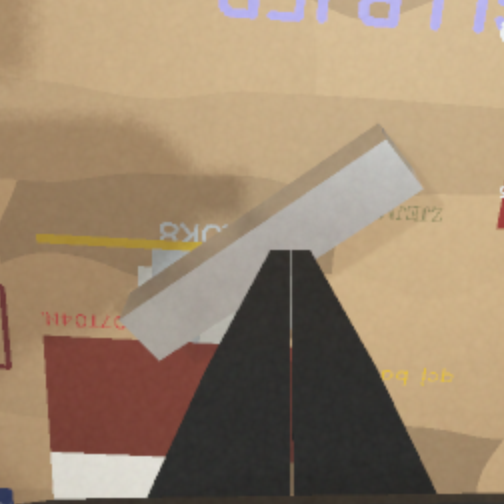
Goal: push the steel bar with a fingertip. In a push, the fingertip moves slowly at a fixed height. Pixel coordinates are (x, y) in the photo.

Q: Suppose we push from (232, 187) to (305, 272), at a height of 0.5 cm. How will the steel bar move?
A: It slides, and turns clockwise by about 35° (seen from above).
